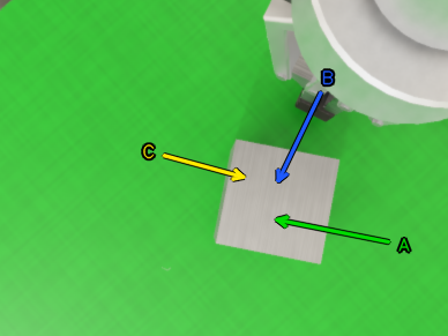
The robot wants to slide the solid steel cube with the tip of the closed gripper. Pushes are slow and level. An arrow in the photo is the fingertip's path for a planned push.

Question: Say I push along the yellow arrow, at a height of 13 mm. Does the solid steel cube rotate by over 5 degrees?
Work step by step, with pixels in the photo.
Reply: The push goes from [164, 155] to [243, 176].
In the photo, it goes mostly right.
The center of mass is at [270, 201].
The push's line passes above the center of mass.
Pushing right, above the center of mass, turns it clockwise.
Answer: Yes
